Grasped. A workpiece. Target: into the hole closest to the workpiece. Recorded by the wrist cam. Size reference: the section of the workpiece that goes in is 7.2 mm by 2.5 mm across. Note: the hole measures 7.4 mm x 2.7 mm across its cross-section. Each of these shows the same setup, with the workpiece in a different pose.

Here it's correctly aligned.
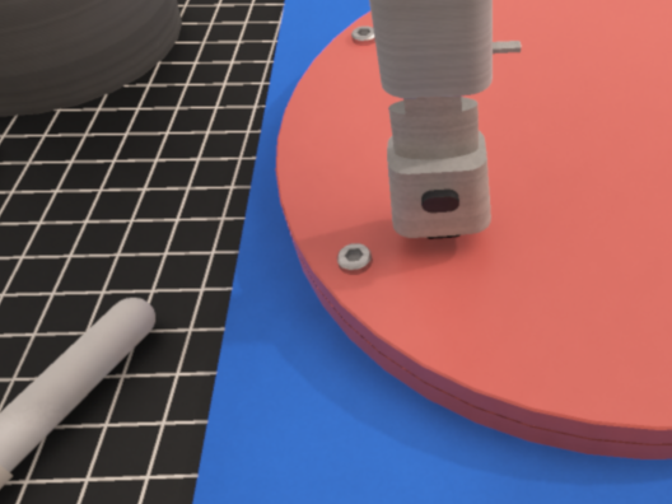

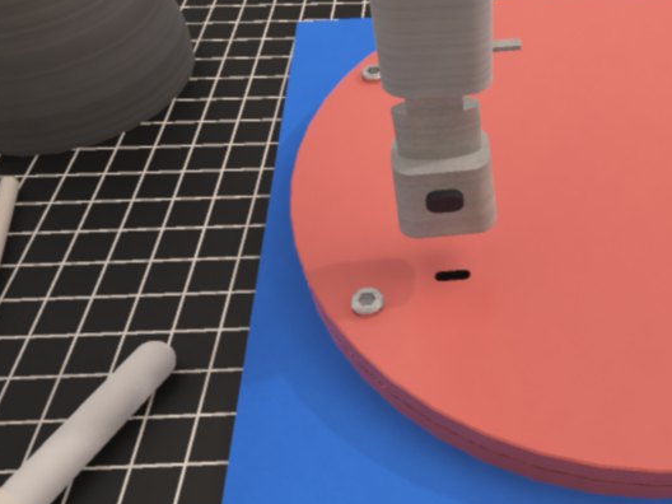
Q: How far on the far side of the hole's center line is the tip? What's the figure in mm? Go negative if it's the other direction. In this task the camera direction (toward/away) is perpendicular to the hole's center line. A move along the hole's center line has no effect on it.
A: +3.5
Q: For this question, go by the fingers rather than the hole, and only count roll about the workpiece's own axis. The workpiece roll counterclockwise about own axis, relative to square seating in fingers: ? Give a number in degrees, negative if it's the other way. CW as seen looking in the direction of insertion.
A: 0
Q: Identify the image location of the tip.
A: [449, 232]
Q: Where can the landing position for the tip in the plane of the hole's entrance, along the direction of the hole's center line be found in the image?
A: [452, 262]
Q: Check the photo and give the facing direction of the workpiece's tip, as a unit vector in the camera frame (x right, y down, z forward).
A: [0.02, 0.65, 0.76]

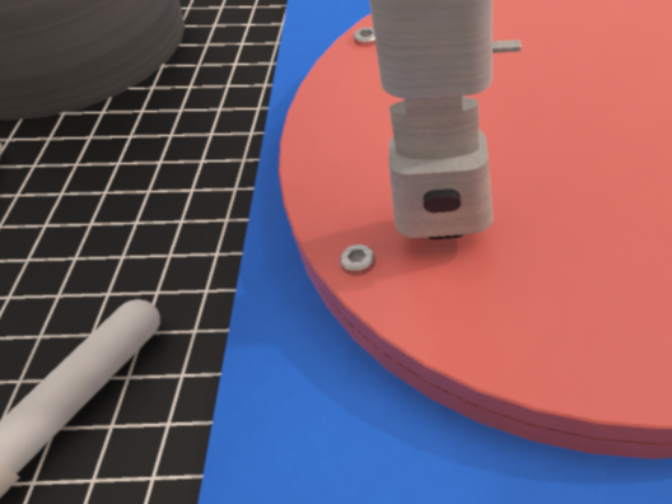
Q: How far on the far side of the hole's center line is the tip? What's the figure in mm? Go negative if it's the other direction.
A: -0.1
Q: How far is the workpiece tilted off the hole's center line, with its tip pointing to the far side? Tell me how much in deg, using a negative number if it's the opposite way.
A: 0
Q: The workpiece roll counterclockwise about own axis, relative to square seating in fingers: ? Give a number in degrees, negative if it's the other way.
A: 0
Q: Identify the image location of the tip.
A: [445, 232]
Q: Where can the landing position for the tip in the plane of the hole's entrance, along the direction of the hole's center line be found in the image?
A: [445, 233]
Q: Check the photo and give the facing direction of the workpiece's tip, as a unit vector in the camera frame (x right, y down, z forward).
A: [0.00, 0.65, 0.76]

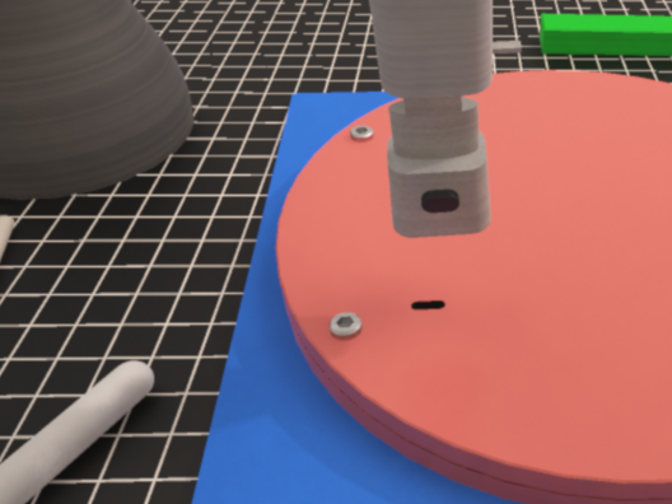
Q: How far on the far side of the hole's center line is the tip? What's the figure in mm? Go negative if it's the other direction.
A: +0.2
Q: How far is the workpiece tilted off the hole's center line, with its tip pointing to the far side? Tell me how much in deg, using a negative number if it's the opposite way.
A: +9
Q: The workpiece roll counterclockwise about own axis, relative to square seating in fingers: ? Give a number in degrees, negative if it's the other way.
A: 0
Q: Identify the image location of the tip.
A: [443, 232]
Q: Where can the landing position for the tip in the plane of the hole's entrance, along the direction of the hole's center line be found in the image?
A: [444, 303]
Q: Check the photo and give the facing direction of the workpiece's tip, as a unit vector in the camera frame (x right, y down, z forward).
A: [-0.01, 0.66, 0.76]

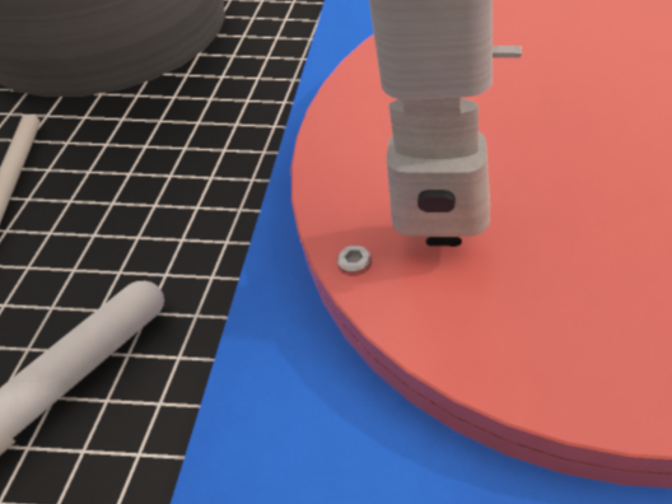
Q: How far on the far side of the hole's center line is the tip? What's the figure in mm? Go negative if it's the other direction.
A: -0.1
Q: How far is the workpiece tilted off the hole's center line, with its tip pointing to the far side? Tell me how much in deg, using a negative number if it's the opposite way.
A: 0
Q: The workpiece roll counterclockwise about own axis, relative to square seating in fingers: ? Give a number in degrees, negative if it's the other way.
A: -6
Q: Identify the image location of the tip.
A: [443, 232]
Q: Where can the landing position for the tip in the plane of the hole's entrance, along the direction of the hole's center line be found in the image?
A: [443, 241]
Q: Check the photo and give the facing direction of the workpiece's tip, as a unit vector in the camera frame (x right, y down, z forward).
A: [-0.01, 0.65, 0.76]

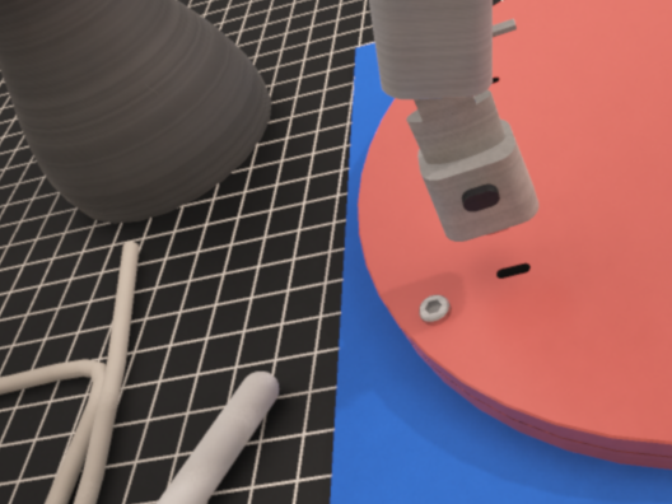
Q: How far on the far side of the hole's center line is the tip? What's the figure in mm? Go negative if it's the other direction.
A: +1.7
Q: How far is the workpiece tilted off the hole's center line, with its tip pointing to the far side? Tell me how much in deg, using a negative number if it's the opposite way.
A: -1
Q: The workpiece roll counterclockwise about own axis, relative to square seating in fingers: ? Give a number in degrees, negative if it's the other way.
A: +5
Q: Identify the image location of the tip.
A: [497, 229]
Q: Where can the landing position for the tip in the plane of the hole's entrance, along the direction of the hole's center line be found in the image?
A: [511, 264]
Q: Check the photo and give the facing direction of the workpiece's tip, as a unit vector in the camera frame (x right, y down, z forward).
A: [0.25, 0.63, 0.73]
